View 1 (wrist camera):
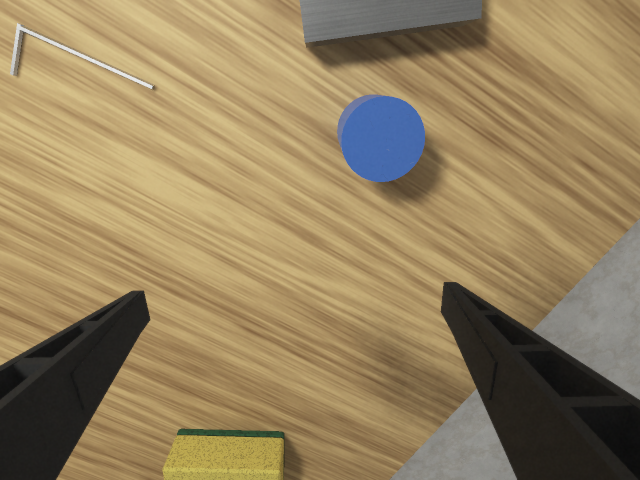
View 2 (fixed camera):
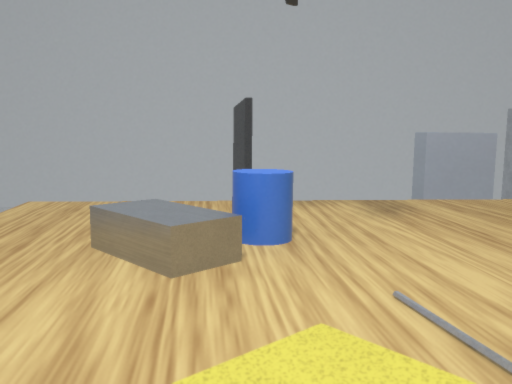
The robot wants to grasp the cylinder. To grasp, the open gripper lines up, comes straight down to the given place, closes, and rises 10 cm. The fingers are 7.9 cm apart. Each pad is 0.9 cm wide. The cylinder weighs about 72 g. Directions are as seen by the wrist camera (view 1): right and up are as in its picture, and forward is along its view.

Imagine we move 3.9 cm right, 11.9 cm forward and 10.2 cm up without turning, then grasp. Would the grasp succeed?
No
